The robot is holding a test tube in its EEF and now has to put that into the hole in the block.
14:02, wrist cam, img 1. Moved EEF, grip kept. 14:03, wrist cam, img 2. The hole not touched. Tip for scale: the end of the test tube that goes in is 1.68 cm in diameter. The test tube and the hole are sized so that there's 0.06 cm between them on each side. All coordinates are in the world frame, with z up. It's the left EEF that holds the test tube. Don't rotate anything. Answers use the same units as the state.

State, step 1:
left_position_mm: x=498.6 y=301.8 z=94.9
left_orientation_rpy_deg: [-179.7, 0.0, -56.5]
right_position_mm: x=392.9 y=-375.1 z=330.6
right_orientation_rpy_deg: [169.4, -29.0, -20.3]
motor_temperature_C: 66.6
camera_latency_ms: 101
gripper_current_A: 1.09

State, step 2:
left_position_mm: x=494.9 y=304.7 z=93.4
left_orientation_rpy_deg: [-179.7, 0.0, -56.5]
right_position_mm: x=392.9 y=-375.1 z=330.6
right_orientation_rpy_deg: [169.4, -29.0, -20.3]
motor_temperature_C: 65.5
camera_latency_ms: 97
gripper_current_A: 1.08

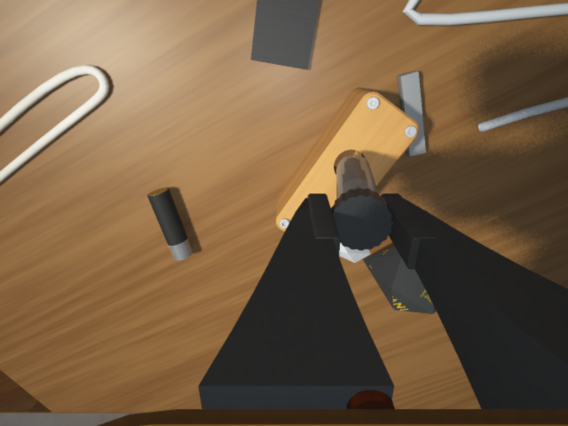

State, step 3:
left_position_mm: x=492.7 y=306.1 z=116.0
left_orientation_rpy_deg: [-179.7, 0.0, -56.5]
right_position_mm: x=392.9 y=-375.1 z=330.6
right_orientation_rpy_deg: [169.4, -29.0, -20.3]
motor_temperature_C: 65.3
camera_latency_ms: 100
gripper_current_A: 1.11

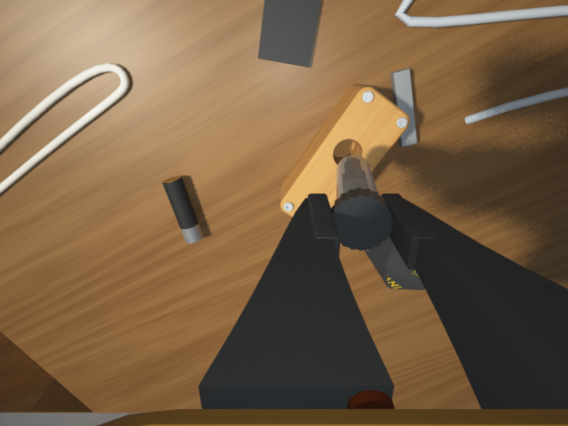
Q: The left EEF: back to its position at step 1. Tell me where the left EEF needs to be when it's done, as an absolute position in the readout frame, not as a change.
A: x=498.6 y=301.8 z=94.9
